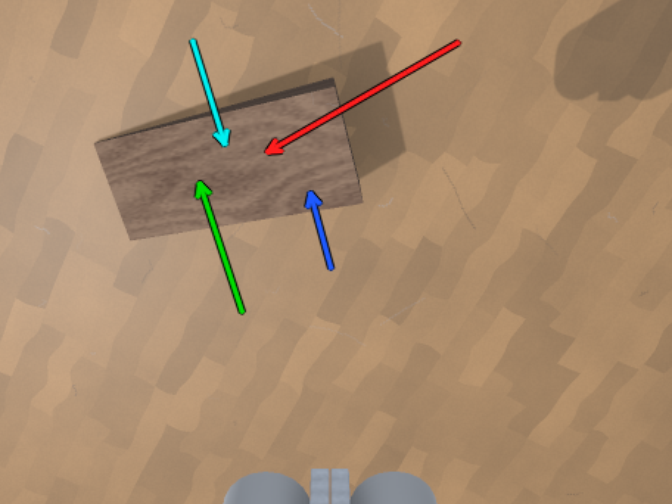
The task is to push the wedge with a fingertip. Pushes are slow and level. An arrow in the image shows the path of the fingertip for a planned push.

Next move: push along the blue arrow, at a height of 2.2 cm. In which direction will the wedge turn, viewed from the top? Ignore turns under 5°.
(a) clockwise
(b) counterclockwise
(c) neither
b
